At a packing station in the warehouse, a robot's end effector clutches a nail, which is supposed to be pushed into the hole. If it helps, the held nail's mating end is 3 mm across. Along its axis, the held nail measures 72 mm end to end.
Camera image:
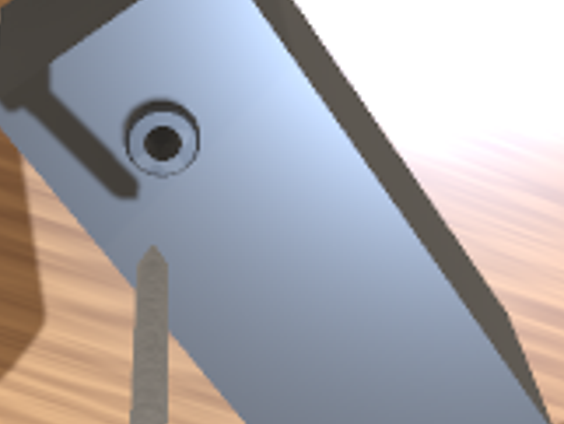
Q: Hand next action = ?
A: Tilt the nail's rear end 2.2° right, pivoting on its leading end. Shift the nail 0.0015 m right and 0.0081 m towards the camera. Then push it straight in.
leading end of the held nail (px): (153,246)
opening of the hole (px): (162,143)
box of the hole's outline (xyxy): [143, 125, 181, 161]
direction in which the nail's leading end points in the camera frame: [0.01, -0.57, 0.82]
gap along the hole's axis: 0.0049 m
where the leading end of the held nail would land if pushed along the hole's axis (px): (151,222)
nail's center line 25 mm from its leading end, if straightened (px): (161,390)
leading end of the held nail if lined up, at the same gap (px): (164,166)
